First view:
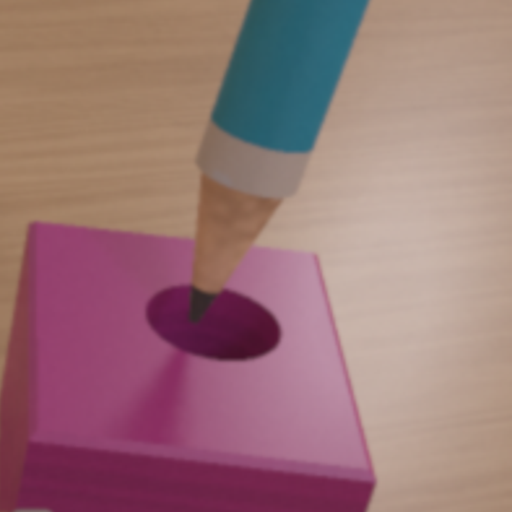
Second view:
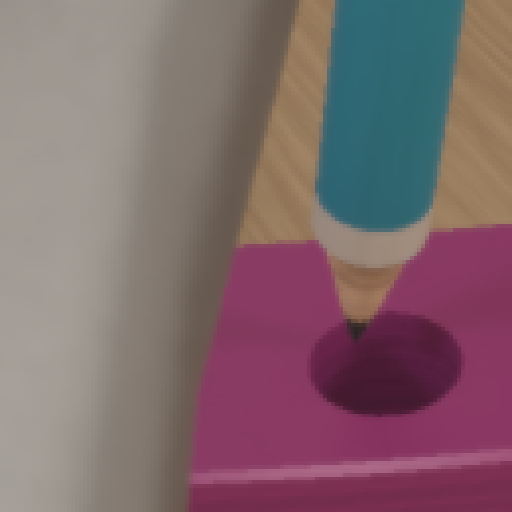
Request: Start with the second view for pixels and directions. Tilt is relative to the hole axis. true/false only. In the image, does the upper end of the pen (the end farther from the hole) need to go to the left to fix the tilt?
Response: true
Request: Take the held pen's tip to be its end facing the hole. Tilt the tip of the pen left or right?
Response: Right
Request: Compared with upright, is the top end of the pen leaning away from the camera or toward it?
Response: toward
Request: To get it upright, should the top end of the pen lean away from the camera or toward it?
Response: away
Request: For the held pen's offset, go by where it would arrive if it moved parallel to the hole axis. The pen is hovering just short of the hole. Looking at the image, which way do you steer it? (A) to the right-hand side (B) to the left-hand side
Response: A
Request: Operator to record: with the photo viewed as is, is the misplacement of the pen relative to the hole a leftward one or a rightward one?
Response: Leftward
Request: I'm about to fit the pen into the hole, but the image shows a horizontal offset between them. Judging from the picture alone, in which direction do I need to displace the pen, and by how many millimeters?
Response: Right, 2.7 mm.
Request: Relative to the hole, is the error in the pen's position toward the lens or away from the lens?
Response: Away from the lens
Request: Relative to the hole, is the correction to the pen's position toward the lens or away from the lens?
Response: Toward the lens
